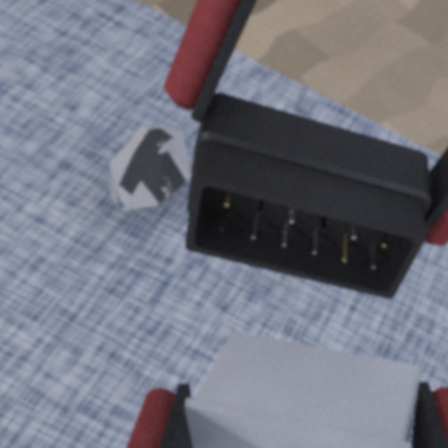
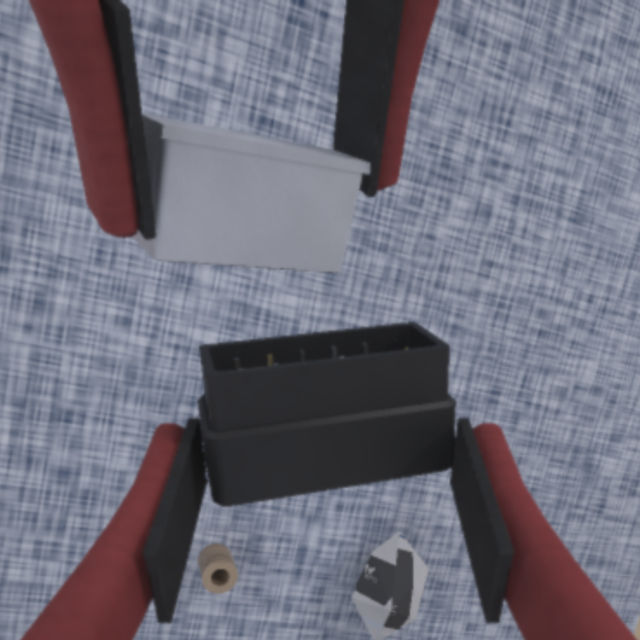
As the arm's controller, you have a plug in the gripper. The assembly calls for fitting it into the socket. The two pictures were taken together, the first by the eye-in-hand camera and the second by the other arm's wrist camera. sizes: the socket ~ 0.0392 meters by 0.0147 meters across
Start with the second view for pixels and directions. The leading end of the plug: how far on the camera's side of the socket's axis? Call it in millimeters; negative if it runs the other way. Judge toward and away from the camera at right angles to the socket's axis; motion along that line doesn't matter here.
-18.5

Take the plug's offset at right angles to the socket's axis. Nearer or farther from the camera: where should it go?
nearer

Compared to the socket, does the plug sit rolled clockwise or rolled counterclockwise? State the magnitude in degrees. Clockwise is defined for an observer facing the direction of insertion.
Counterclockwise, 17 degrees

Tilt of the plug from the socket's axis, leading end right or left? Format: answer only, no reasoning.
Left

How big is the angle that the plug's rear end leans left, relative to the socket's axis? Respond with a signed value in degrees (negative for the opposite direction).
-14

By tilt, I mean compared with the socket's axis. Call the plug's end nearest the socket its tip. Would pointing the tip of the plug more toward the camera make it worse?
No

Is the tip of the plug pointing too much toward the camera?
No

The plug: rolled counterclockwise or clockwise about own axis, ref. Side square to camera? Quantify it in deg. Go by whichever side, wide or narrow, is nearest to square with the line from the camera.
Counterclockwise, 26 degrees

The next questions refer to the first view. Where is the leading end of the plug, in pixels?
(323, 373)

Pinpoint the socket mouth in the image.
(302, 243)

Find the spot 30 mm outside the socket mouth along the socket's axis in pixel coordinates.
(288, 372)

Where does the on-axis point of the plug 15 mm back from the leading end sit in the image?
(303, 427)

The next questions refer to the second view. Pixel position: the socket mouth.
(321, 346)

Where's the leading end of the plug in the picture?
(241, 256)

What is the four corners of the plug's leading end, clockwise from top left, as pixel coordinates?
(130, 238), (308, 253), (342, 274), (154, 261)

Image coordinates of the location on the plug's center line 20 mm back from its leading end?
(258, 148)

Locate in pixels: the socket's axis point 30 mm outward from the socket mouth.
(313, 166)

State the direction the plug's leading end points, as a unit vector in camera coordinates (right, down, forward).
[-0.21, 0.88, 0.43]

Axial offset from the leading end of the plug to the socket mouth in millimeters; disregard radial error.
13.4 mm

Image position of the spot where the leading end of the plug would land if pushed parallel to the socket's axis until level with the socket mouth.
(247, 323)

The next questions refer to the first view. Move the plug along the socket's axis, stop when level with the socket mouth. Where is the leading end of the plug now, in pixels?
(326, 323)
